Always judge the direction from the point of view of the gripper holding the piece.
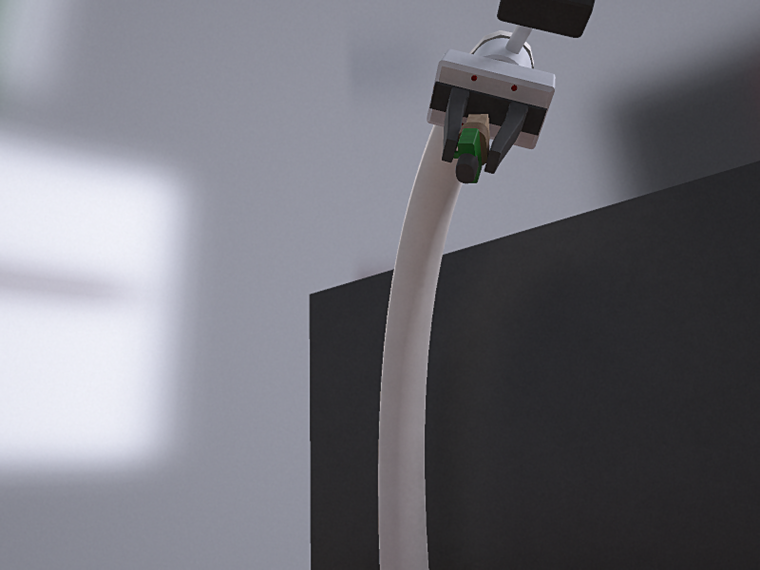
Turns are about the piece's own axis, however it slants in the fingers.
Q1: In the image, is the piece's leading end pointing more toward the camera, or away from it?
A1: Toward

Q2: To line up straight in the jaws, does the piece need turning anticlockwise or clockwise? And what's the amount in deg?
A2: Anticlockwise, 17°
